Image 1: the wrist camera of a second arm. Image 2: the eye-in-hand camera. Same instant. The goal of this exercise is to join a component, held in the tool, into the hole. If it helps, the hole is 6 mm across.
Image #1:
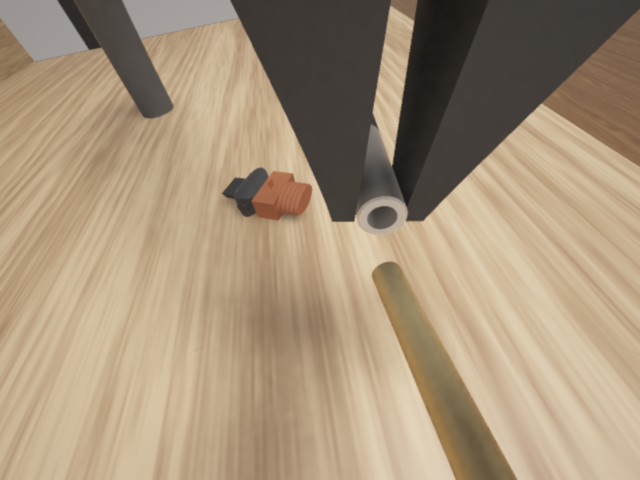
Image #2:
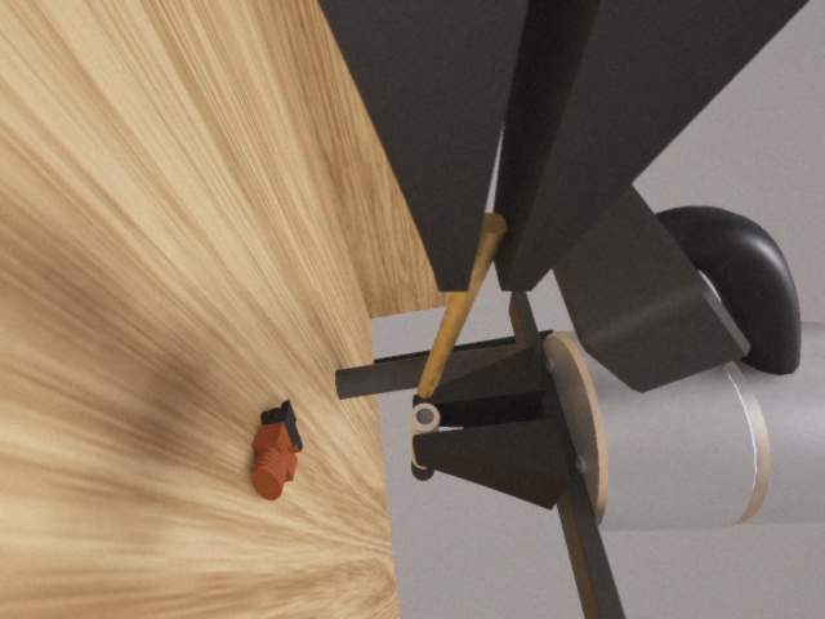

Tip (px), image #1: (386, 272)
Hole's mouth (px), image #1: (382, 218)
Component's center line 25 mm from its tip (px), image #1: (473, 455)
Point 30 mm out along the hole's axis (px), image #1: (421, 377)
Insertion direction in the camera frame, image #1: [0.01, -0.69, 0.72]
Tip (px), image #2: (425, 390)
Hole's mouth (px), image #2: (425, 416)
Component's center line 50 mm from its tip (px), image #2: (464, 292)
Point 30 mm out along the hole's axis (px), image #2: (427, 364)
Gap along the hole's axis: 13.6 mm
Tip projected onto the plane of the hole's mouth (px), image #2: (424, 411)
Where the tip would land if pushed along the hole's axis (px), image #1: (374, 218)

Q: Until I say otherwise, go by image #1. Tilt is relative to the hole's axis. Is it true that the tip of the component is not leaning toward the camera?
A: Yes

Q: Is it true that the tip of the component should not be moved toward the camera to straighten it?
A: No

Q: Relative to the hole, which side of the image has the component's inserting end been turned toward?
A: Left

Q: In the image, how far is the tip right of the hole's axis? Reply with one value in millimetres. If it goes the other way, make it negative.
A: -1.5

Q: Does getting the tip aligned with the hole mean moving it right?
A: Yes

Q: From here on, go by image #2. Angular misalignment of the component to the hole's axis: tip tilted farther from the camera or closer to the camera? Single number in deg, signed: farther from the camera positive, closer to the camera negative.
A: +7.8

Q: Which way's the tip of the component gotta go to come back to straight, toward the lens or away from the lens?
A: Toward
